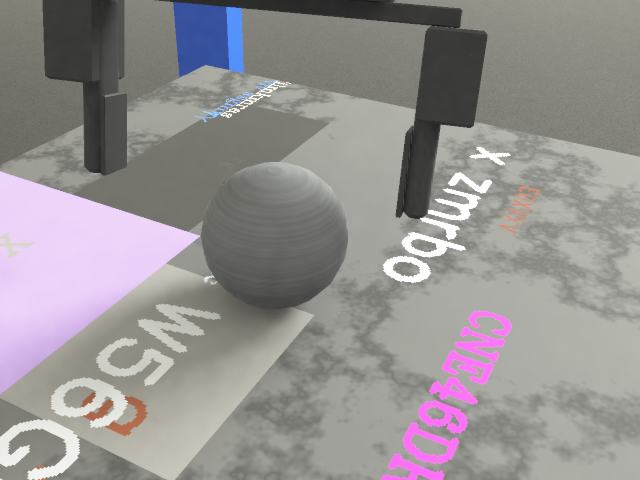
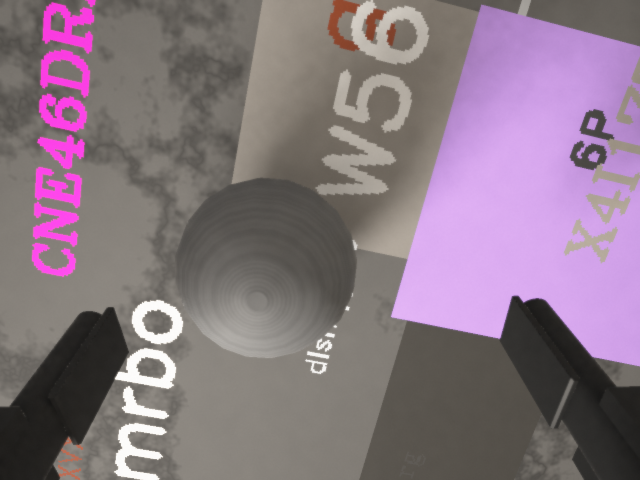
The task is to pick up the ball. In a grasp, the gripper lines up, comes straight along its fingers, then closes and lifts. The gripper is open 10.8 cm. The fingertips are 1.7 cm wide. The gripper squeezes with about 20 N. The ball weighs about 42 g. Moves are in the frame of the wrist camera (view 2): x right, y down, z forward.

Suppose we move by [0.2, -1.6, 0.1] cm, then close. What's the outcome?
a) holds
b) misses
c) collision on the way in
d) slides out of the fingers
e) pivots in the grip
a
